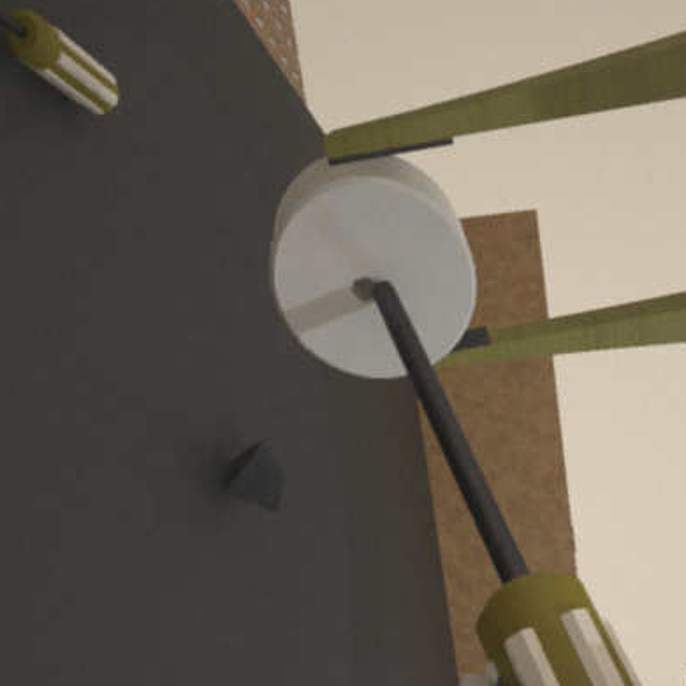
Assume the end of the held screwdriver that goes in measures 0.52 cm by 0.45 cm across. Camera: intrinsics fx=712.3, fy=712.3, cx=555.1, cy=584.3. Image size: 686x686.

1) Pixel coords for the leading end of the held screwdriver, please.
[382, 289]

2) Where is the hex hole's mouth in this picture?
[364, 291]

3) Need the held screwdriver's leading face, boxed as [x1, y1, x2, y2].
[371, 279, 393, 299]

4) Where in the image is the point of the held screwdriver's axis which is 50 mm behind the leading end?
[464, 466]

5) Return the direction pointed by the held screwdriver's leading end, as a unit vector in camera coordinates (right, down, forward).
[-0.40, -0.82, 0.41]

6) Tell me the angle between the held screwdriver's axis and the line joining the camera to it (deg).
40°

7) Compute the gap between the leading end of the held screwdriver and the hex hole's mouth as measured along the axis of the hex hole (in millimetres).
1 mm

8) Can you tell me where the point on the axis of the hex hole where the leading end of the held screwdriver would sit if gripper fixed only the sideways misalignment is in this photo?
[364, 292]

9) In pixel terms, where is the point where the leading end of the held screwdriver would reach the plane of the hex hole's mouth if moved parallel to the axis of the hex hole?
[382, 287]

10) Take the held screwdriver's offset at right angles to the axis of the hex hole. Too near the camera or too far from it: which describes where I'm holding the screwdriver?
Too near the camera.

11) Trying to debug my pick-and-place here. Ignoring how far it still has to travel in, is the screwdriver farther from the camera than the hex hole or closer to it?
Closer

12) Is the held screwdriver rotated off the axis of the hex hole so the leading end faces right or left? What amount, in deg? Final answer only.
Left, 13°

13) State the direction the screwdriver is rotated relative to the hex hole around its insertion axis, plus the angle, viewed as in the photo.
clockwise, 8°

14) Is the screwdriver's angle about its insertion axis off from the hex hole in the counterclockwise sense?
No.

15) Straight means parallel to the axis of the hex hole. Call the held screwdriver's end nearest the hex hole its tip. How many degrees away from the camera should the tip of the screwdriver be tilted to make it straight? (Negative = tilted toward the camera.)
15°

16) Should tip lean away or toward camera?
away

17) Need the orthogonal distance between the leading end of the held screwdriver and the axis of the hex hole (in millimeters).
4 mm
